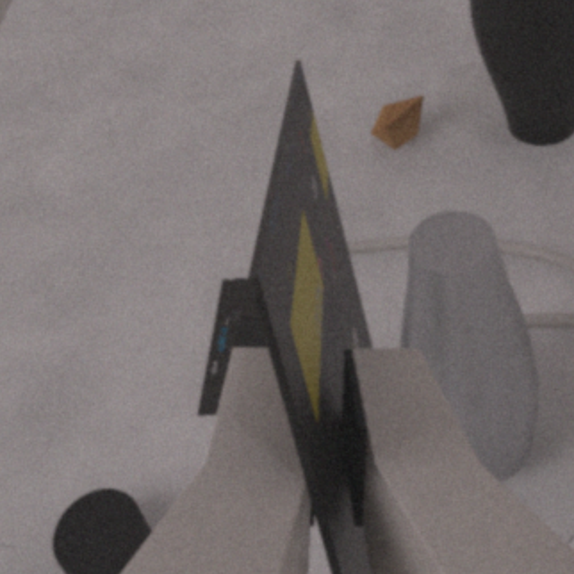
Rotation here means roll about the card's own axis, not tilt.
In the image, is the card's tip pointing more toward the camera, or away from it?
away
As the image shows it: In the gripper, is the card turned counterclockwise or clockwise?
counterclockwise
